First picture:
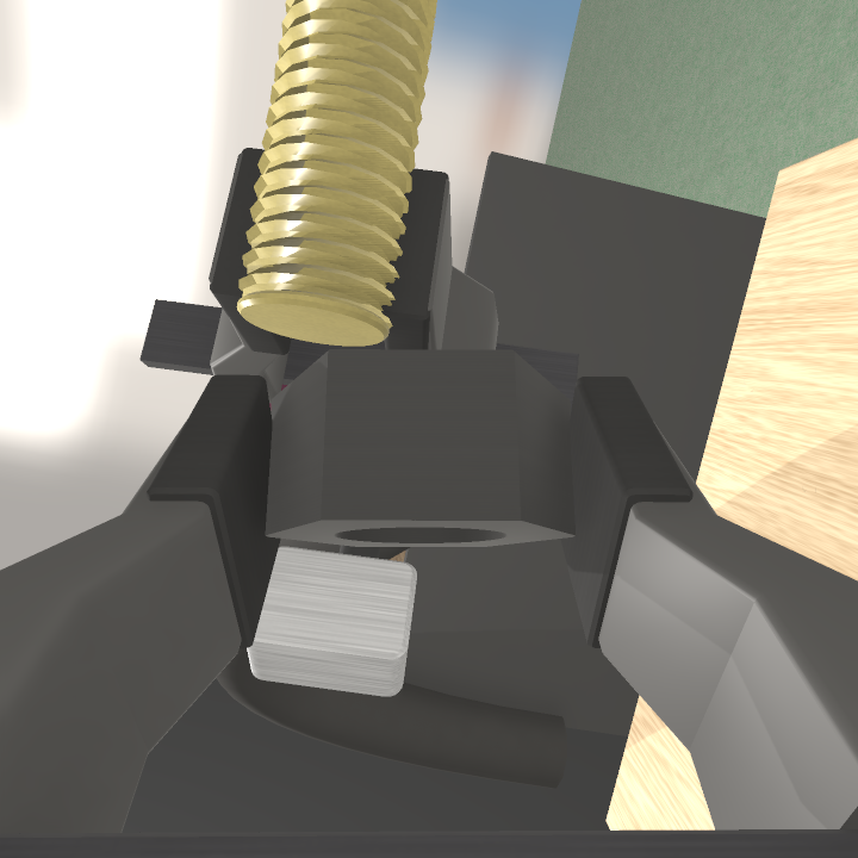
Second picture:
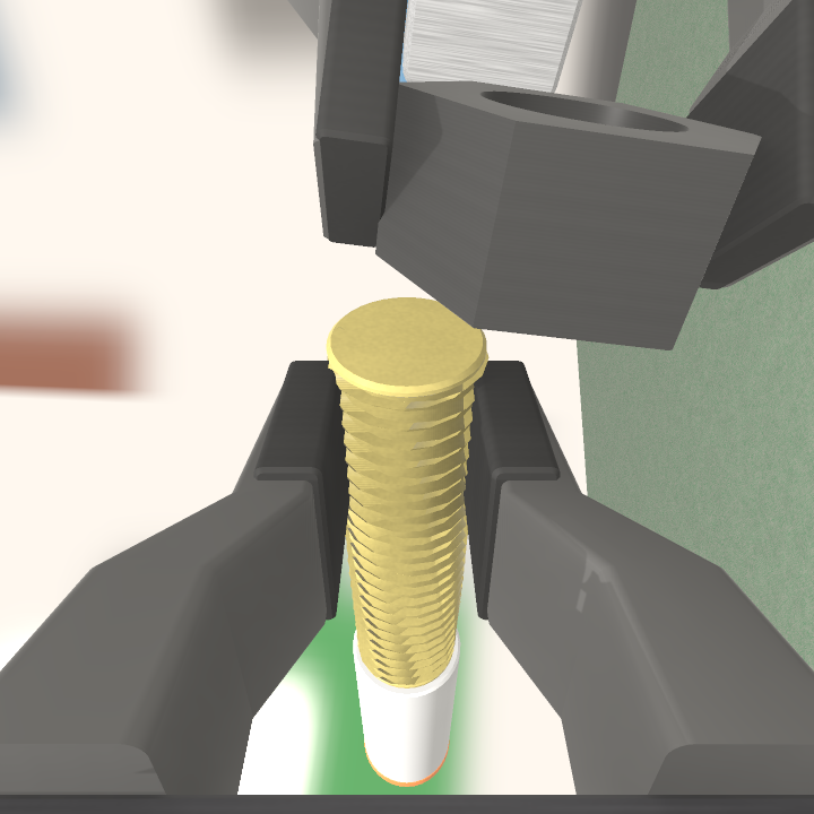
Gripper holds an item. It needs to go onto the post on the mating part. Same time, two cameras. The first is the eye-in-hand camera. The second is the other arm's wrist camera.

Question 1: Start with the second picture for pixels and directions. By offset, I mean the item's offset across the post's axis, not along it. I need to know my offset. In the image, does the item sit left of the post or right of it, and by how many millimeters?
Right of it, 17.5 mm

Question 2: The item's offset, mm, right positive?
17.5 mm

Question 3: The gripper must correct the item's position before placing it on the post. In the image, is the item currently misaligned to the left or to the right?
To the right

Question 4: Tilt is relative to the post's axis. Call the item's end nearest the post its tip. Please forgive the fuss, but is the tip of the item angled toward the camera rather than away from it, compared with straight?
Yes

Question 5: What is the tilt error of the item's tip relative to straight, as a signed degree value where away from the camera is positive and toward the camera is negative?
-10°

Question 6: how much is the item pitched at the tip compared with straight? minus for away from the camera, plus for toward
+10°

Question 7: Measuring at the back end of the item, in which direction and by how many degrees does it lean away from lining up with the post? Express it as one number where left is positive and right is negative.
-6°

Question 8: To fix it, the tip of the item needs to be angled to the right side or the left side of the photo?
It needs to be angled to the right side.

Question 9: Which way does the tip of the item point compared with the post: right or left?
Left

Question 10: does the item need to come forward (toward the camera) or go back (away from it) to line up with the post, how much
forward, 3.8 mm
